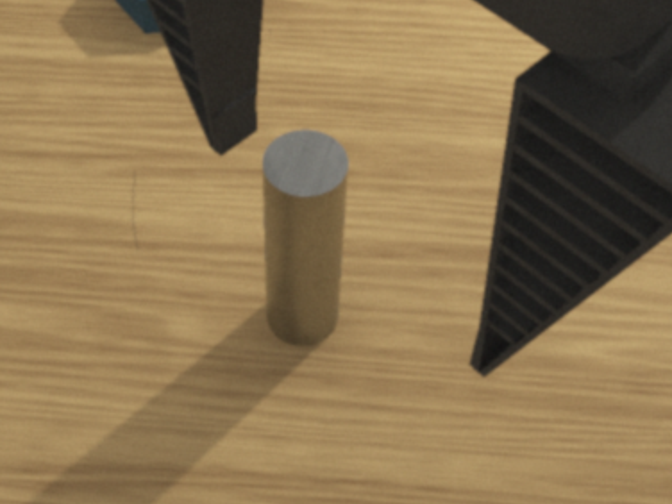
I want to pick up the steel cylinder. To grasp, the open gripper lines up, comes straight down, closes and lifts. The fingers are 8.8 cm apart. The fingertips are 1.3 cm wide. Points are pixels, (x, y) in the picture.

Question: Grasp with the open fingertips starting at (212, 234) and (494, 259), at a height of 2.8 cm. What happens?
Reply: It's held firmly, and lifts cleanly.
